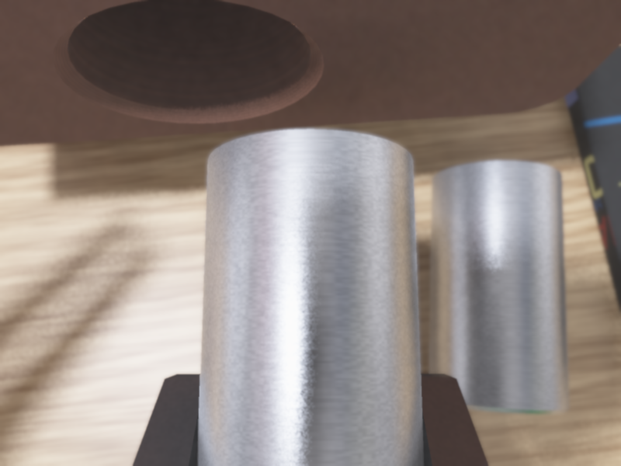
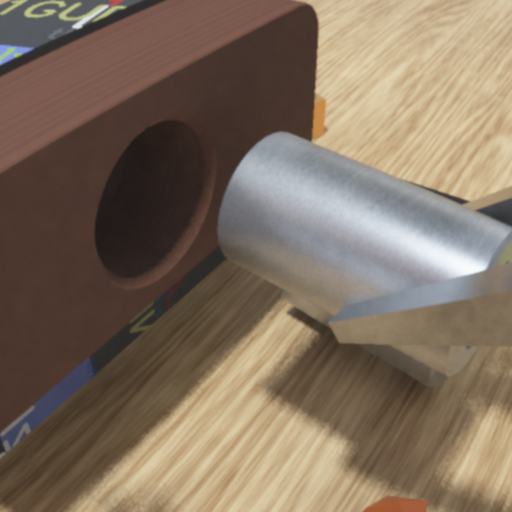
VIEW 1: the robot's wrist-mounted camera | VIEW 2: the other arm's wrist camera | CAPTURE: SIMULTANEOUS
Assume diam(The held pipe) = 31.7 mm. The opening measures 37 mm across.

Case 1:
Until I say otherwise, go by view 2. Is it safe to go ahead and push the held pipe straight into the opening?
Not yet. Tilt the held pipe's back end 2.6° up in the image and 2.9° away from the camera, pivoting on its tip. Move the held pipe 10 mm down in the image and 14 mm toward the camera. Then push it straight in.
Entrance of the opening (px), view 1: (194, 74)
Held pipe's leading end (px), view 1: (310, 166)
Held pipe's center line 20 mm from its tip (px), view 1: (310, 294)
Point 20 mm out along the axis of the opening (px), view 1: (198, 197)
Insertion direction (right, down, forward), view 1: [-0.07, -0.98, 0.19]
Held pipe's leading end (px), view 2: (263, 198)
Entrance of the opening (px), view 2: (160, 203)
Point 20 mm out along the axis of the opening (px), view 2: (234, 236)
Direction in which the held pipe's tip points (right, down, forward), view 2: [-0.76, -0.40, 0.51]
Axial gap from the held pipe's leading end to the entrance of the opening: 16 mm
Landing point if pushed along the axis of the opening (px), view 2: (208, 176)
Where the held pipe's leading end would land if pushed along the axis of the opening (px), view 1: (303, 73)
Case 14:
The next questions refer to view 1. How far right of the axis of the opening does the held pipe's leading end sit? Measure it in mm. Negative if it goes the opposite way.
17
